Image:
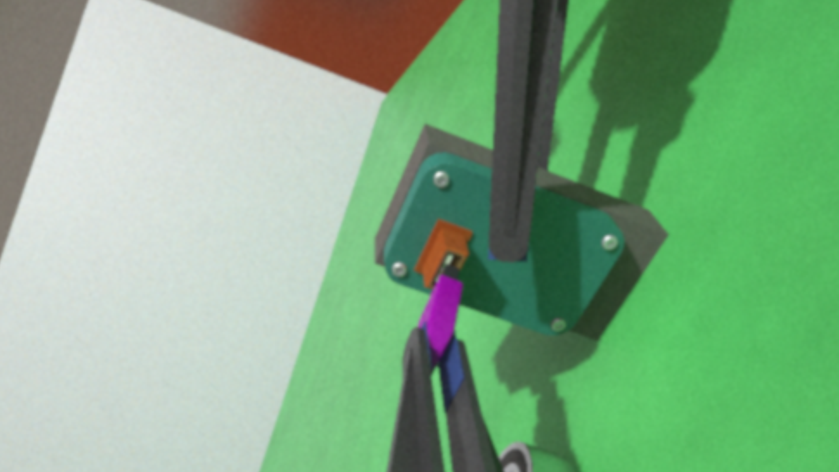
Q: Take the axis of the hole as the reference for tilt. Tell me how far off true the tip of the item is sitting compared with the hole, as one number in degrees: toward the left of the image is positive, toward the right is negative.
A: -11°
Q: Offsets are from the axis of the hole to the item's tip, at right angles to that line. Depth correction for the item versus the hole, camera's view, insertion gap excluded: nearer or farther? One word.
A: nearer
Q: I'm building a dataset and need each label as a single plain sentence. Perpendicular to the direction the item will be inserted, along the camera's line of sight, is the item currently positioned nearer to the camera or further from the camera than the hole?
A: It is positioned further from the camera.
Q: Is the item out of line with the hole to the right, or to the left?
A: left
